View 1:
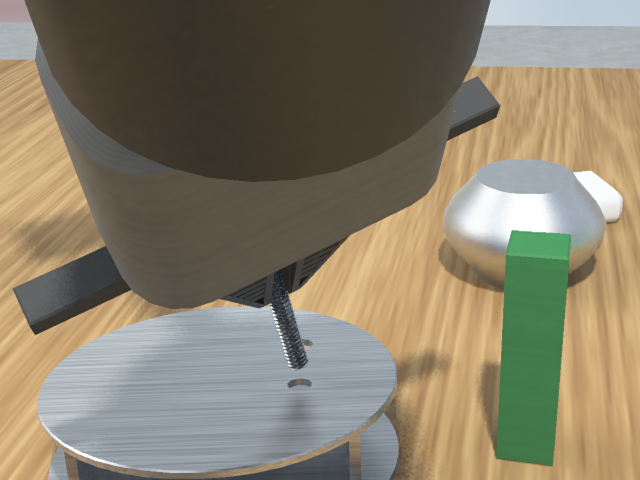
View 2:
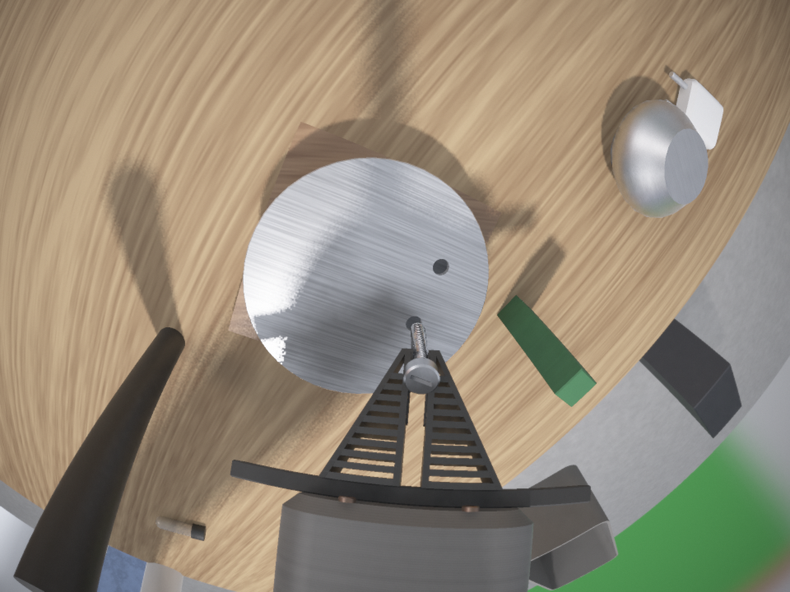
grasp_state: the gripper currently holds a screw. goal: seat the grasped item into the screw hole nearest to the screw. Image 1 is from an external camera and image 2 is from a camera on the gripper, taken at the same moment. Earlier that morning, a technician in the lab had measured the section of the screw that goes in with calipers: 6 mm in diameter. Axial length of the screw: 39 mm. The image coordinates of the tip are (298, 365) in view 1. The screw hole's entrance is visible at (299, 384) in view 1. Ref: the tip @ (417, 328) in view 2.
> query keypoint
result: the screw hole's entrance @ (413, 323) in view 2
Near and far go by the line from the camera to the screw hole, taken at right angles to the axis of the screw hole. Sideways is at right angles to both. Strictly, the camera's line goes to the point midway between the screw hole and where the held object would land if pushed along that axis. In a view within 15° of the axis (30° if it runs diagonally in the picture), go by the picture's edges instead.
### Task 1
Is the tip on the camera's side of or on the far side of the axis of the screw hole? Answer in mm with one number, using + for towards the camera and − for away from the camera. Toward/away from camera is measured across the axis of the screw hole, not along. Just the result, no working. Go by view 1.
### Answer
-0.3
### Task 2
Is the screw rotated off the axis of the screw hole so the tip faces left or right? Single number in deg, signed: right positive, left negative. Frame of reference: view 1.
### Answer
+12
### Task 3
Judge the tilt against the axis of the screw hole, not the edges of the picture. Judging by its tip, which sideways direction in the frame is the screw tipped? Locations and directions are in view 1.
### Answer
Right
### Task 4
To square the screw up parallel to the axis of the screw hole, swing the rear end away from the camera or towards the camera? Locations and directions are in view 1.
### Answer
away
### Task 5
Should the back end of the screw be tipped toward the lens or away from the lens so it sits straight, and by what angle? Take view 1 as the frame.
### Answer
Away from the lens, 3°
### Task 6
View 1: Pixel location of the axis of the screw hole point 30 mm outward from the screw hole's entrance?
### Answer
(294, 284)
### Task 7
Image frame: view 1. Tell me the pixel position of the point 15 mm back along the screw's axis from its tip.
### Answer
(284, 318)
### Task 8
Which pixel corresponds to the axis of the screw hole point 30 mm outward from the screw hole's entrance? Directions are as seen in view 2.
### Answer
(434, 359)
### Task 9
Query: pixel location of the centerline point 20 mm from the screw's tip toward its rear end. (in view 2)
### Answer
(419, 351)
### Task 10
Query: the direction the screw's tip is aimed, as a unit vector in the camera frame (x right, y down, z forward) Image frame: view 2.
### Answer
[0.03, -0.33, 0.94]
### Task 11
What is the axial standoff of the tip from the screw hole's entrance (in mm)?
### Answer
5.8
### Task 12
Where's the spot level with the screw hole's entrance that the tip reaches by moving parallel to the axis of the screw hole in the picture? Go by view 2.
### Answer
(414, 323)
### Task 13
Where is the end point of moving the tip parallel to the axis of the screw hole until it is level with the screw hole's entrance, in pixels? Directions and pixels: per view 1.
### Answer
(299, 383)
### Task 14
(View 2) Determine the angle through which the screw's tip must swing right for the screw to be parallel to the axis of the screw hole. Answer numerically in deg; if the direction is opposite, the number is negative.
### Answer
-10
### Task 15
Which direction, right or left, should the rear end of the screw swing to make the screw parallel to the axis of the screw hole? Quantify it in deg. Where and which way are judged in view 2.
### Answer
10 degrees right
